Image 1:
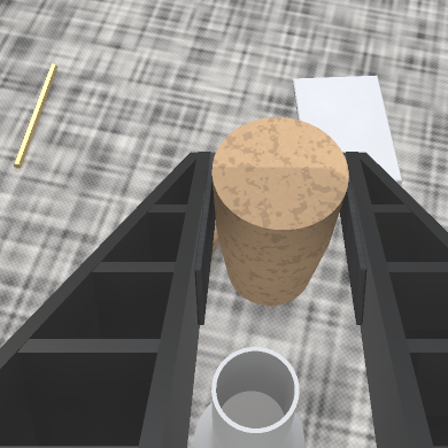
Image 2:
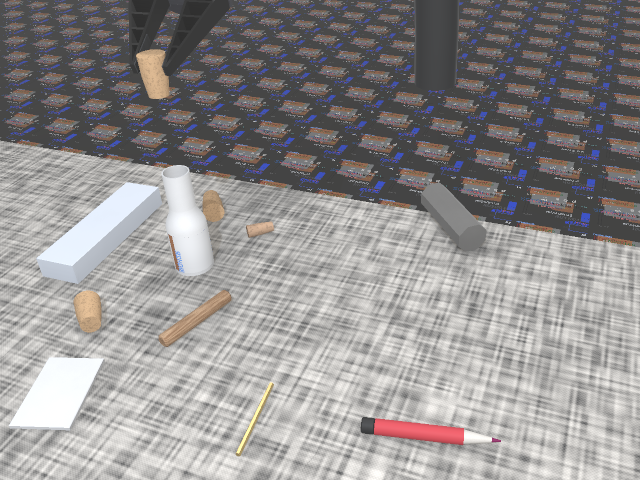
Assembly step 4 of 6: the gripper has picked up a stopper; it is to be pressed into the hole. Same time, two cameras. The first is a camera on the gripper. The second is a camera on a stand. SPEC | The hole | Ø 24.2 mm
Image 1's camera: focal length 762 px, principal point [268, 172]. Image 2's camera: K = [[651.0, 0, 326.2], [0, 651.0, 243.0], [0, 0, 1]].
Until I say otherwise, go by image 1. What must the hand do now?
It's lined up and straight, so push it straight in.
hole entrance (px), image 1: [255, 388]
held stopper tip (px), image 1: [269, 267]
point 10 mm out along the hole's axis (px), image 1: [256, 377]
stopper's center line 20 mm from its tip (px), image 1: [274, 220]
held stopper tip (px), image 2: [159, 94]
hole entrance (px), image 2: [175, 171]
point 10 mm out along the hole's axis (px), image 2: [173, 162]
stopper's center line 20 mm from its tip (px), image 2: [154, 73]
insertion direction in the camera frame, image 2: [0.05, 0.82, 0.58]
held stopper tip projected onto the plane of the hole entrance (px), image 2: [175, 171]
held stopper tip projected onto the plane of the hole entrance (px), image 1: [255, 388]
